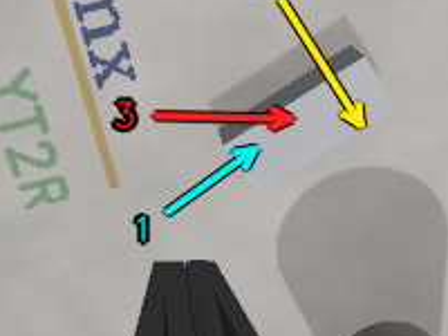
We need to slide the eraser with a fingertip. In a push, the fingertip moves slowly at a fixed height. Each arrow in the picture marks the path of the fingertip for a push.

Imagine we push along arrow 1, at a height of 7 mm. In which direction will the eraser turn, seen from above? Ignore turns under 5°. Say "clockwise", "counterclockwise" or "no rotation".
no rotation
